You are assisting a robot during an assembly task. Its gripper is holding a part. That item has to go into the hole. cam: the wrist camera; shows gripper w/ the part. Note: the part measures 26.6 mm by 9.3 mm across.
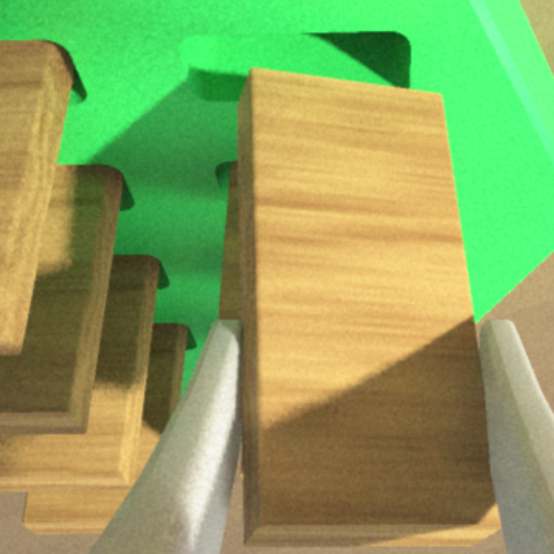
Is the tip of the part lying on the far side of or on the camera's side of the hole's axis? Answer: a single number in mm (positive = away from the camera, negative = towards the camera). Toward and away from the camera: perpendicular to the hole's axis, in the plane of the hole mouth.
-0.5
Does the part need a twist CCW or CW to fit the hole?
It needs a 19° twist CCW.
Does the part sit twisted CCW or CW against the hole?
It sits twisted 19° CW.
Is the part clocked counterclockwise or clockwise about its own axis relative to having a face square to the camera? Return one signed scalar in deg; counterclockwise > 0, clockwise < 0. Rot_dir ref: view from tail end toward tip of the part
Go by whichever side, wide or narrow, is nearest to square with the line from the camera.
-19
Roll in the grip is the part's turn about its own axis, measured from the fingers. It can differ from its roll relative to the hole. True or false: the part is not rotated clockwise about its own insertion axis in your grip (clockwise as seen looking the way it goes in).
False
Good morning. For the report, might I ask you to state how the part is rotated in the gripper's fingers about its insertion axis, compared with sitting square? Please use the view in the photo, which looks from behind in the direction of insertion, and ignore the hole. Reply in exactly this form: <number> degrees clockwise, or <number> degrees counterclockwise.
17 degrees clockwise
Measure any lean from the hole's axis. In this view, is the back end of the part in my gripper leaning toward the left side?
No
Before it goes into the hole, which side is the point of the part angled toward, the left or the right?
It's angled toward the left.
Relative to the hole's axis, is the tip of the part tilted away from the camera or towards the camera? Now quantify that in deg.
0°
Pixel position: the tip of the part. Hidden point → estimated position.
[340, 102]
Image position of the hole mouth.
[297, 67]
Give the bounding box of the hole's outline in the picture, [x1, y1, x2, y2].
[174, 30, 411, 102]
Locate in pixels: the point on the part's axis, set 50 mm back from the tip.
[368, 463]
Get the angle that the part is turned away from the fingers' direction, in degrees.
39°
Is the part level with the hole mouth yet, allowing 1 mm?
No
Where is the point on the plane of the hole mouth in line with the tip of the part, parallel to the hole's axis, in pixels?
[340, 67]
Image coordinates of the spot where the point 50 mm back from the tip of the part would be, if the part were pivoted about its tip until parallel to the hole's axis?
[334, 463]
